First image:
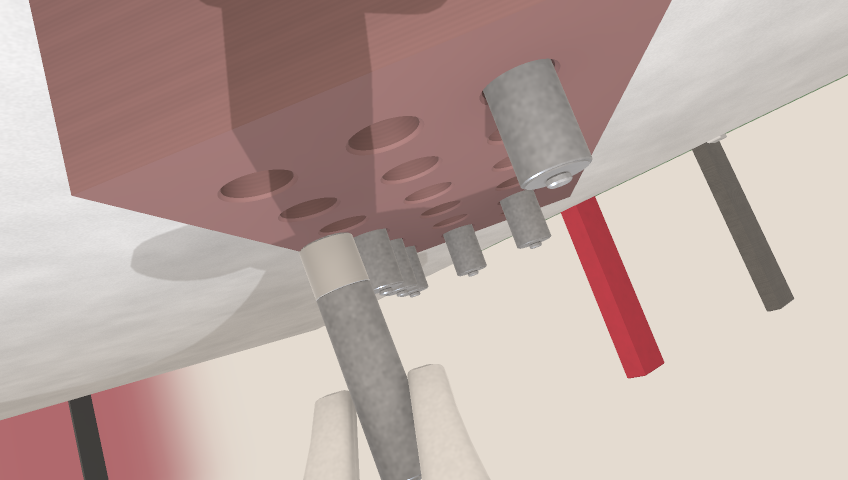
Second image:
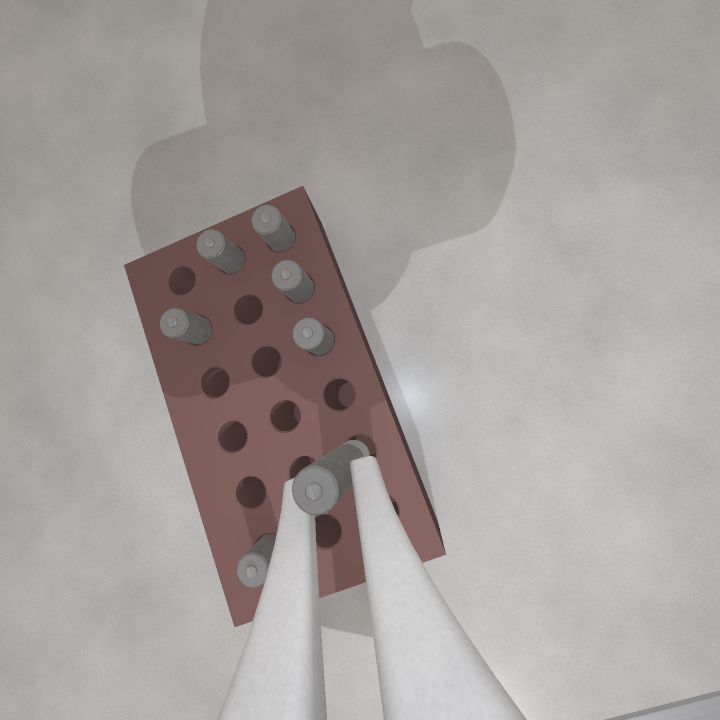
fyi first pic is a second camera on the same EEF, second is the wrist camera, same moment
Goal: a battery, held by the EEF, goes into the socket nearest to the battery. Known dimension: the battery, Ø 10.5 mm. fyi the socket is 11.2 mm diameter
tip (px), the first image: (325, 242)
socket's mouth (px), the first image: (309, 210)
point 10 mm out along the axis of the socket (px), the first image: (324, 259)
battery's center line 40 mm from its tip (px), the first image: (403, 450)
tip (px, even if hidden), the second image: (354, 455)
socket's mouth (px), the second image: (359, 451)
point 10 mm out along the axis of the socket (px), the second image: (355, 456)
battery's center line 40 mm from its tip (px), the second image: (319, 486)
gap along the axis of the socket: 7 mm
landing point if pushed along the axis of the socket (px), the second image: (357, 452)
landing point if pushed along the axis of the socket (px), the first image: (314, 208)
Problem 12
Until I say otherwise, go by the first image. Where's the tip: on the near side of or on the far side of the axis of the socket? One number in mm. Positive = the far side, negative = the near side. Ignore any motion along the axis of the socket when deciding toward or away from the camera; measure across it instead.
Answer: 0
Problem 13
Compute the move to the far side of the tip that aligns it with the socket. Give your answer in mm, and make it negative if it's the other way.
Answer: 0
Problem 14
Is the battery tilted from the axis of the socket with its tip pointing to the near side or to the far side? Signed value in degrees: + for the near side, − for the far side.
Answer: -1
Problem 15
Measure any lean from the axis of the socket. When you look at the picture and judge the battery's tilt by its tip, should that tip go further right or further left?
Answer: The tip should go further right.
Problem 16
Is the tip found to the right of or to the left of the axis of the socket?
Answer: right
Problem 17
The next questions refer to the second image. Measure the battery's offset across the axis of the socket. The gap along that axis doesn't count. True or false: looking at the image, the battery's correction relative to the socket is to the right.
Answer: True
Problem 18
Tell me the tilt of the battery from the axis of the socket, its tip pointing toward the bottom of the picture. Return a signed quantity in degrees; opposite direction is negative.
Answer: -1
